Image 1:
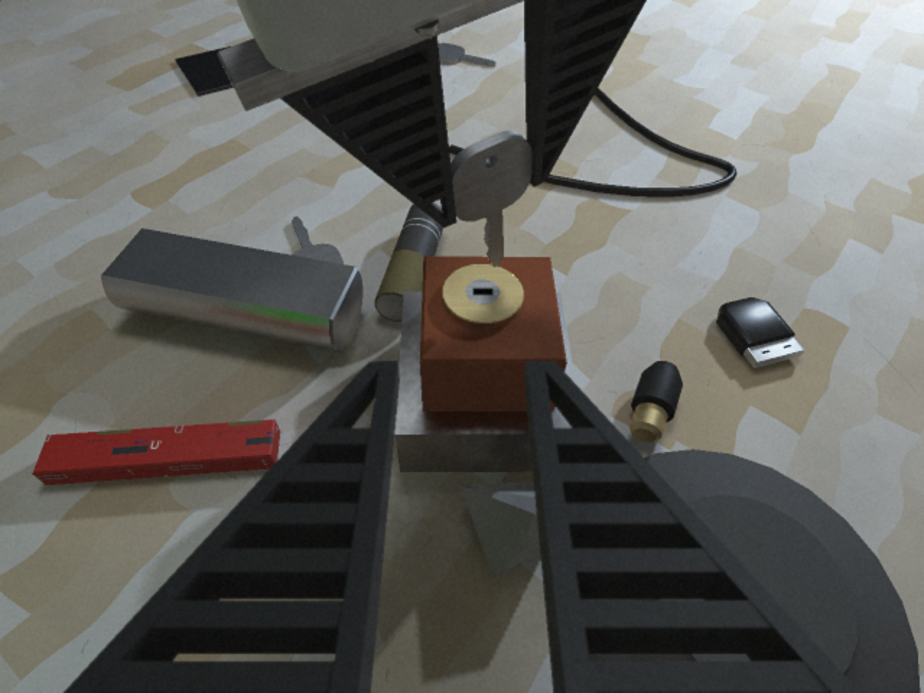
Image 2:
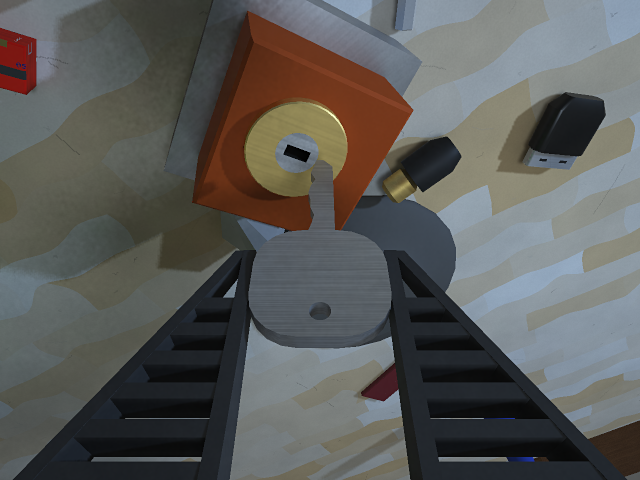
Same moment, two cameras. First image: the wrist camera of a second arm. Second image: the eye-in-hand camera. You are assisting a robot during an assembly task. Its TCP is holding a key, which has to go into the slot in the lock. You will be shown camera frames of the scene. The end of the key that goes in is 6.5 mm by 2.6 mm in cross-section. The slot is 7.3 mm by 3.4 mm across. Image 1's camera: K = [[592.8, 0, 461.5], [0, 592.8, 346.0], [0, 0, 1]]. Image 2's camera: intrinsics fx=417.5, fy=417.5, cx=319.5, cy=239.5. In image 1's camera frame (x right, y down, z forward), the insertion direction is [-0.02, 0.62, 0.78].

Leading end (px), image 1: x=494, y=264
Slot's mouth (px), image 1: x=482, y=291
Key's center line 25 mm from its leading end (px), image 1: x=491, y=216
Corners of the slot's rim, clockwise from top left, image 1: x=472, y=288, x=492, y=288, x=493, y=295, x=472, y=295
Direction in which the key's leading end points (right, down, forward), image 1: [0.08, 0.49, 0.87]
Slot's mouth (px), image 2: x=297, y=153
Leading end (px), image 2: x=319, y=164
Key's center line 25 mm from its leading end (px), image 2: x=319, y=227
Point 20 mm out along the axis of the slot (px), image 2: x=306, y=190
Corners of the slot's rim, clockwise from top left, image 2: x=287, y=144, x=310, y=152, x=306, y=162, x=282, y=154
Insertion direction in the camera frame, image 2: [-0.16, -0.62, 0.77]
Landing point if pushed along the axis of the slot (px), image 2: x=314, y=147
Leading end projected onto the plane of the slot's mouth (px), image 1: x=492, y=284
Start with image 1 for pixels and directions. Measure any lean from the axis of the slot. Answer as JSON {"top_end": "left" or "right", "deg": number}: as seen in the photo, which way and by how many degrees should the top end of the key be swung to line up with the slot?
{"top_end": "right", "deg": 5}
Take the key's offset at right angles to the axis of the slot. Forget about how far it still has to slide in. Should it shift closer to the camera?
Yes
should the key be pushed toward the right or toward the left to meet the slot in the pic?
toward the left
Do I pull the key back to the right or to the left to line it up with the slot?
left
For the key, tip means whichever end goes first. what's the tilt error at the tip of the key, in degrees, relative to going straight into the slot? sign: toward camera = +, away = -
-9°
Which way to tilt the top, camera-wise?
Away from the camera.
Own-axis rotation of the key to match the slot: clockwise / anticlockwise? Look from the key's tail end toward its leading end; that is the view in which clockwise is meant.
Clockwise
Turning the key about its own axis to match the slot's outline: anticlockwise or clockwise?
Clockwise
